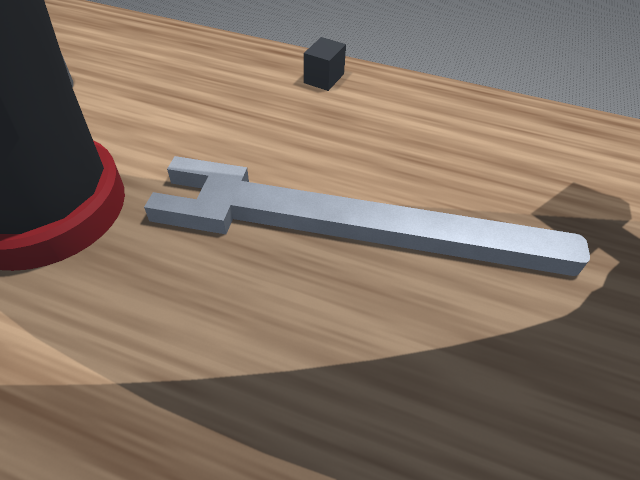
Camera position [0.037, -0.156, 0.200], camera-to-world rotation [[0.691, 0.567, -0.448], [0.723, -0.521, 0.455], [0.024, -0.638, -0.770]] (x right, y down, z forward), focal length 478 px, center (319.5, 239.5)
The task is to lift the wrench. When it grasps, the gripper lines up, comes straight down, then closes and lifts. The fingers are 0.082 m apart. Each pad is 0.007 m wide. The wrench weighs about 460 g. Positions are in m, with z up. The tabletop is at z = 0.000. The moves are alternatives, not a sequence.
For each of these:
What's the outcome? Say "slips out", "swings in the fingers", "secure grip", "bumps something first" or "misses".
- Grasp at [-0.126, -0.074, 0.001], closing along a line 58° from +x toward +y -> bumps something first
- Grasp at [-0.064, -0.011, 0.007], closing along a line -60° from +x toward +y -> secure grip
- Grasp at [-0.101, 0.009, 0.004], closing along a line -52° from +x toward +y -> bumps something first
